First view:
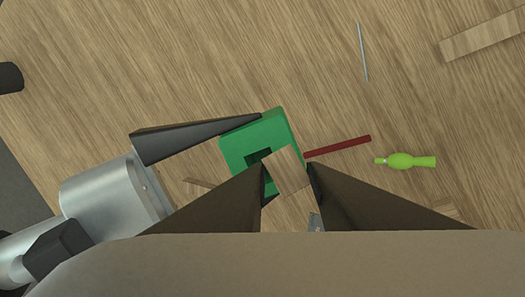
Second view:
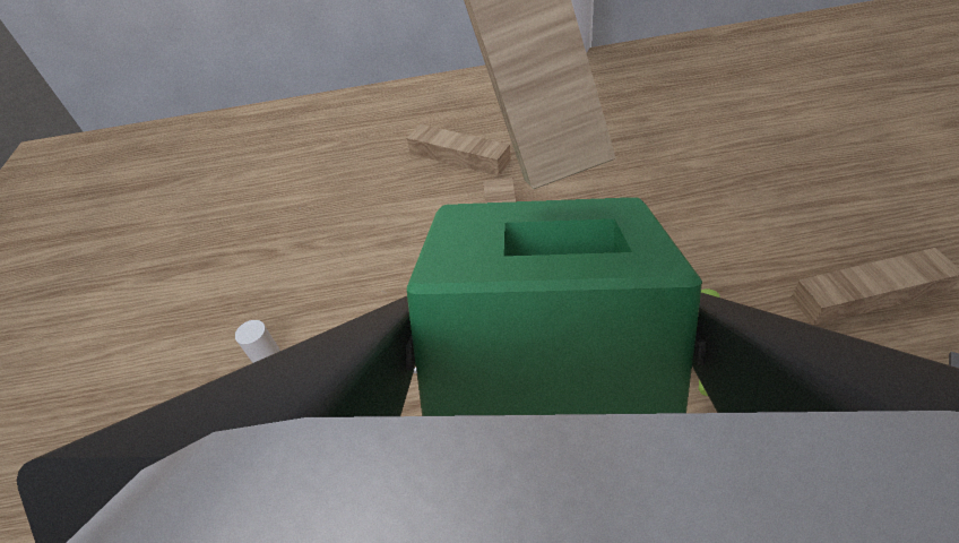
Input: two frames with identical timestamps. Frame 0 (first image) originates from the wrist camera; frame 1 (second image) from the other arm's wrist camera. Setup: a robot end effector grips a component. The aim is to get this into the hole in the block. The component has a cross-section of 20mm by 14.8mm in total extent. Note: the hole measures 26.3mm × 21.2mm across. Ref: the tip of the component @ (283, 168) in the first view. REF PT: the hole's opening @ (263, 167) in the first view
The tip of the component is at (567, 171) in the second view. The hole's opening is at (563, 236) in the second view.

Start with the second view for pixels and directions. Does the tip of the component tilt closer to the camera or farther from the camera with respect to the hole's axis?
closer
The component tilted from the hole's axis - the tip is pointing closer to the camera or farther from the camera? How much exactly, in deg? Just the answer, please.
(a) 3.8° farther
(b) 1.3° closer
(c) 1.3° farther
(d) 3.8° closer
d
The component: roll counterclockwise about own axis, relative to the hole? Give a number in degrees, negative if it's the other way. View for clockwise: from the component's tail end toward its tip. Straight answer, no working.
7.3
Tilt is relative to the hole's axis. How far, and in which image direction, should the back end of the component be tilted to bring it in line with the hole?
17.5° to the right
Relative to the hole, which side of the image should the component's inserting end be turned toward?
Left
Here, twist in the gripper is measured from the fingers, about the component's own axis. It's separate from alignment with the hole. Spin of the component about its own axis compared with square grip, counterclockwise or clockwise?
counterclockwise
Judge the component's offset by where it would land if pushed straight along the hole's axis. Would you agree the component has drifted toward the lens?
No
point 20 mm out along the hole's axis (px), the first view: (262, 177)
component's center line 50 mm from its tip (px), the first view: (285, 169)
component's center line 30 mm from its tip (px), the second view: (528, 44)
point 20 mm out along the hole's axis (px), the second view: (563, 146)
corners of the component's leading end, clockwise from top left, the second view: (524, 181), (599, 153), (616, 159), (533, 190)
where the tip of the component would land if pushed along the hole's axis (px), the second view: (567, 214)
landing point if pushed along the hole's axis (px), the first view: (283, 163)
